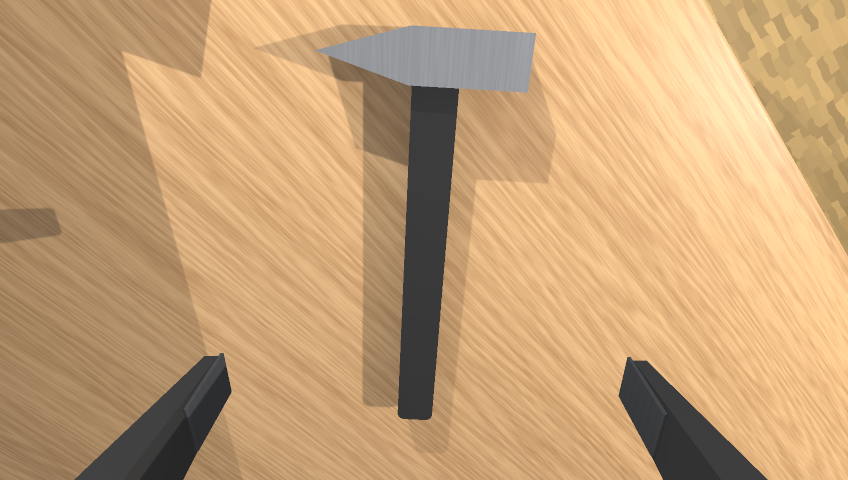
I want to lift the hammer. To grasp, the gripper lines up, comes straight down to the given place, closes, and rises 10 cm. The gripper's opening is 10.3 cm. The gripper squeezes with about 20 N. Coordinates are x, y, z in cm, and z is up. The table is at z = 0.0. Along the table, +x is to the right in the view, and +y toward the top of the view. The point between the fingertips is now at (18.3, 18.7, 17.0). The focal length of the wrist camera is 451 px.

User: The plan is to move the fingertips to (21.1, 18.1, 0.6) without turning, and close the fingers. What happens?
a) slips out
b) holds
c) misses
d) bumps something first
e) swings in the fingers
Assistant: e
